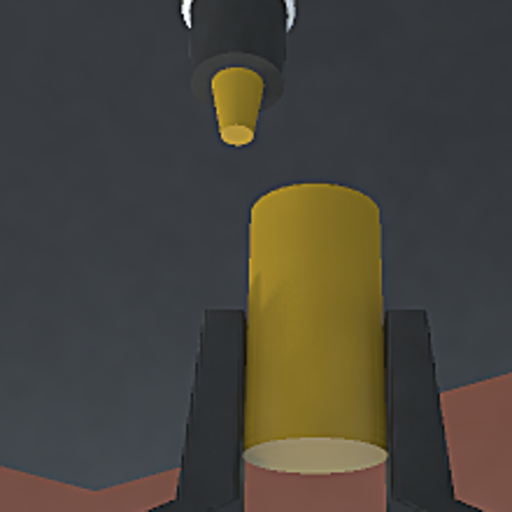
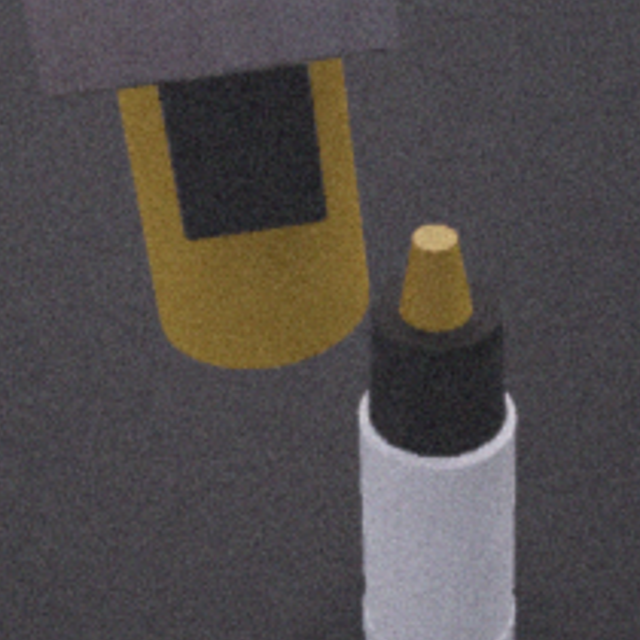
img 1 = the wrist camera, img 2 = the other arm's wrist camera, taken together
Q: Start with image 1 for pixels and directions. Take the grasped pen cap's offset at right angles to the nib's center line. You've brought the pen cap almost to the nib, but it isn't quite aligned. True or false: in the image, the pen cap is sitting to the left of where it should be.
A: False
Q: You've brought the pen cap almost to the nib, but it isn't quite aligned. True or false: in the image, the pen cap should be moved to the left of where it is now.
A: True
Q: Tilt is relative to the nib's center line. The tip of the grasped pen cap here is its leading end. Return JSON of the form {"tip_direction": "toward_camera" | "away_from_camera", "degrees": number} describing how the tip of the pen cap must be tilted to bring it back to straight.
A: {"tip_direction": "away_from_camera", "degrees": 4.0}
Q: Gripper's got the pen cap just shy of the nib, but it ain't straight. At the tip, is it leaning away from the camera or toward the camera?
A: Toward
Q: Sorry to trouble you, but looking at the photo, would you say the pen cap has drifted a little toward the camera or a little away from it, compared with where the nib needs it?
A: away
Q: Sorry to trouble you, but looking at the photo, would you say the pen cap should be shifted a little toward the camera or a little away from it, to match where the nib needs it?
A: toward
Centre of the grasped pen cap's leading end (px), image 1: (315, 214)
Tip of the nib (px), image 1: (237, 135)
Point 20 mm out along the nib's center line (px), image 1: (234, 290)
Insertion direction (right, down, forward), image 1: [-0.03, -0.88, 0.47]
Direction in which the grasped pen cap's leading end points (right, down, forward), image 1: [0.00, -0.91, 0.41]
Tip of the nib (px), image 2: (435, 237)
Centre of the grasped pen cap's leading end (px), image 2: (264, 304)
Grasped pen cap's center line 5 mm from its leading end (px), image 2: (256, 251)
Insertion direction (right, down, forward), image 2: [0.06, 0.87, 0.48]
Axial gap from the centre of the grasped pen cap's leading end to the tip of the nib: 1.5 mm
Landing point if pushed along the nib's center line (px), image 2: (265, 319)
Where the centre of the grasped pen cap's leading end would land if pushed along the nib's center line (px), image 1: (314, 205)
